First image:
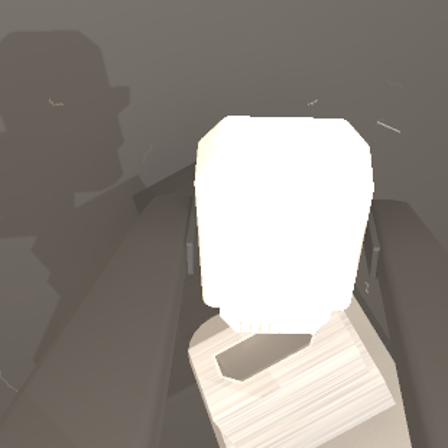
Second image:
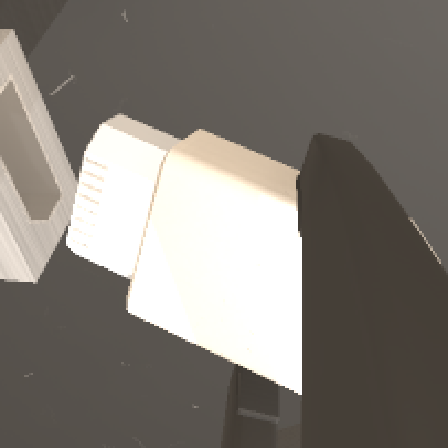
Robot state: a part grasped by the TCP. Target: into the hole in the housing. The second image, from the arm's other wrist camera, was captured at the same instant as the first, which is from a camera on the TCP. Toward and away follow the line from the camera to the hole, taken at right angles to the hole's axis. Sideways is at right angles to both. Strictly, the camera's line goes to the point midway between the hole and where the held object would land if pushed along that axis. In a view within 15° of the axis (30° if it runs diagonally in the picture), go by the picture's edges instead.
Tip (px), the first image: (274, 314)
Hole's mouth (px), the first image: (268, 347)
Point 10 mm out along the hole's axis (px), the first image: (251, 321)
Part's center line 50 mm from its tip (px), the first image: (285, 143)
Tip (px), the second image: (89, 188)
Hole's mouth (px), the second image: (25, 160)
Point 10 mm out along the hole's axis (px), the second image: (85, 161)
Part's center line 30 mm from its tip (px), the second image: (272, 270)
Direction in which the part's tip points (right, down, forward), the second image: [-0.90, -0.40, 0.20]
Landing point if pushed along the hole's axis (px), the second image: (35, 185)
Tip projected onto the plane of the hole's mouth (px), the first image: (288, 337)
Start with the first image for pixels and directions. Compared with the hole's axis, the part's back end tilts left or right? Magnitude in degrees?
Right, 17 deg
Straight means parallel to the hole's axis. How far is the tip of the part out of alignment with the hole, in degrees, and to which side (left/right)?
17 degrees, left
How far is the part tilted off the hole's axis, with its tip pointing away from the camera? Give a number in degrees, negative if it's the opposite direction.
+13
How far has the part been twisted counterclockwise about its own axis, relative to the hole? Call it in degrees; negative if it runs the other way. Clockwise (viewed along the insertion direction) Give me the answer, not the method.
-22
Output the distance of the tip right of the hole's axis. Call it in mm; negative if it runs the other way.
+4.7
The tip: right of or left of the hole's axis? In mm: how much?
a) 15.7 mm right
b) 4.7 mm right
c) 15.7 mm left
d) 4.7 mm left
b
